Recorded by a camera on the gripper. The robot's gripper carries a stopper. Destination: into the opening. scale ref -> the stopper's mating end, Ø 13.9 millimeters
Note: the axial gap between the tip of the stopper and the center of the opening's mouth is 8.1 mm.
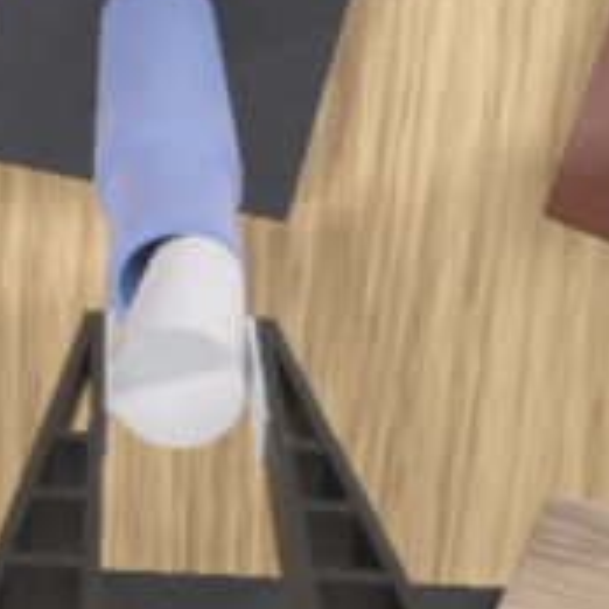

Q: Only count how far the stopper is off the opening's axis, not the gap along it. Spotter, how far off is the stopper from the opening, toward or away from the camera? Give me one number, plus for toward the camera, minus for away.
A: +4.4 mm
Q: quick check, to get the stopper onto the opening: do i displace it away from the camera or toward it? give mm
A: away from the camera, 4.4 mm
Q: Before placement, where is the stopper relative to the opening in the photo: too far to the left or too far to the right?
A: It's too far to the right.
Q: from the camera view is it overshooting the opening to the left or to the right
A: to the right
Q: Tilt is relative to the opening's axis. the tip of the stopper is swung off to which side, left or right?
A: right
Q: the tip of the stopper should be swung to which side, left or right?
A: left
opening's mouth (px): [174, 285]
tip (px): [194, 279]
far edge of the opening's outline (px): [178, 334]
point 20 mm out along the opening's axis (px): [179, 356]
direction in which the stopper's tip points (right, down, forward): [0.16, -0.36, 0.92]
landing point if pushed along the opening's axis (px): [192, 252]
